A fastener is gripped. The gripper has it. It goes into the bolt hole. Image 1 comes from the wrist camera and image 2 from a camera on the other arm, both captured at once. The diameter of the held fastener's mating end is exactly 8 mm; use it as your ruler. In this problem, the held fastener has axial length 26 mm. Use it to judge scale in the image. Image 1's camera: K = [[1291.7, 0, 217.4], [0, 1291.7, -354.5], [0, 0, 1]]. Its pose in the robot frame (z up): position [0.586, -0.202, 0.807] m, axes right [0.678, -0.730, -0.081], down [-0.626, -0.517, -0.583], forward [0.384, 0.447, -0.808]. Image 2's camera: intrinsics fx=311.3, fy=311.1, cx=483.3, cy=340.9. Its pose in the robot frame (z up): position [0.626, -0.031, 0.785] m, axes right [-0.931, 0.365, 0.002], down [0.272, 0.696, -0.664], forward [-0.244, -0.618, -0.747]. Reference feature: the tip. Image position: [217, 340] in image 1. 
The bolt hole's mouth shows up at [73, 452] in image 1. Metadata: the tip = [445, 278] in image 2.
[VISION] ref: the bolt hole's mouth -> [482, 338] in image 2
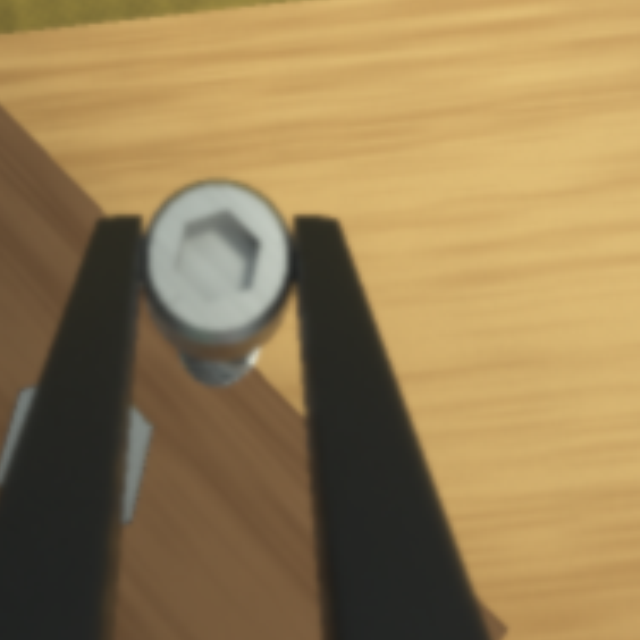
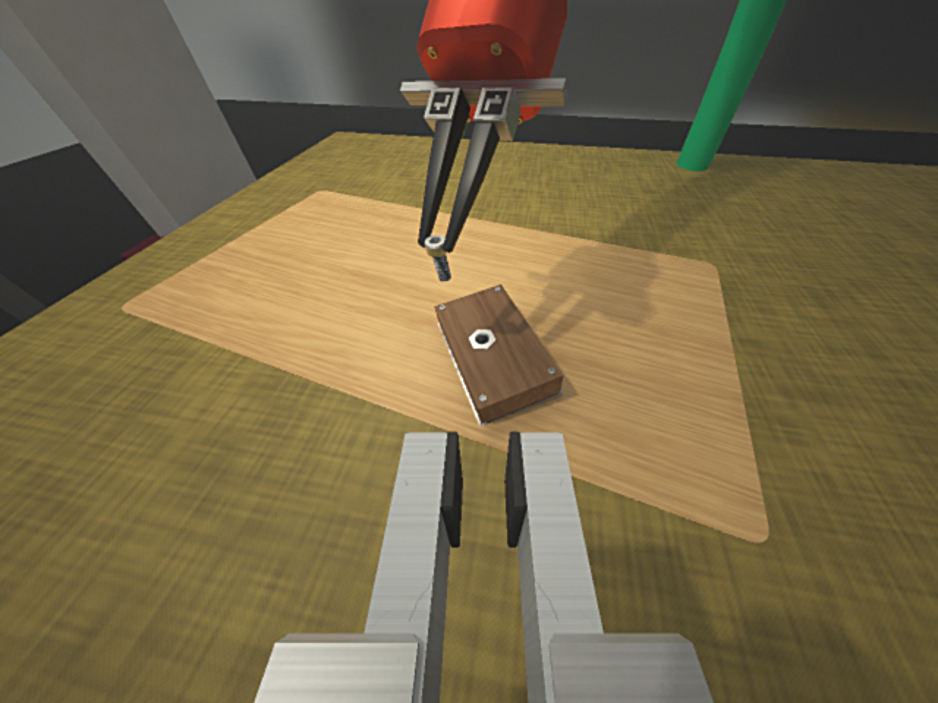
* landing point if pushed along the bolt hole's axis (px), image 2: [458, 333]
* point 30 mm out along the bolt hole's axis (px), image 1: [45, 405]
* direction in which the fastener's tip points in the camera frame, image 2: [0.11, 0.62, 0.78]
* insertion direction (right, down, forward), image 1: [0.01, 0.64, 0.77]
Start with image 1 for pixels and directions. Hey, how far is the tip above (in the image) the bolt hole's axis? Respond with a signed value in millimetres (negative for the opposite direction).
1.8
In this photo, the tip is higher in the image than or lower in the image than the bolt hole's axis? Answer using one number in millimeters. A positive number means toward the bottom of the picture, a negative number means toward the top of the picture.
-1.8
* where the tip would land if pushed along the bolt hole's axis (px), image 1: [223, 435]
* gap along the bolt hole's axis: 50.8 mm
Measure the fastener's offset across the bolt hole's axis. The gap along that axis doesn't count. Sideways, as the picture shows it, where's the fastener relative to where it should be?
Too far right
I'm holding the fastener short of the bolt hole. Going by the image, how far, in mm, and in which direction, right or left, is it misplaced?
18.5 mm, right
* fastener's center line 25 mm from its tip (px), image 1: [217, 258]
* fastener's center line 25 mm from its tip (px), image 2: [435, 242]
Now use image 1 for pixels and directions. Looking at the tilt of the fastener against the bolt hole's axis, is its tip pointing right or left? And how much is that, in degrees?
left, 1°
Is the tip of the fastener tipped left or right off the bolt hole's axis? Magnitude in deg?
left, 1°
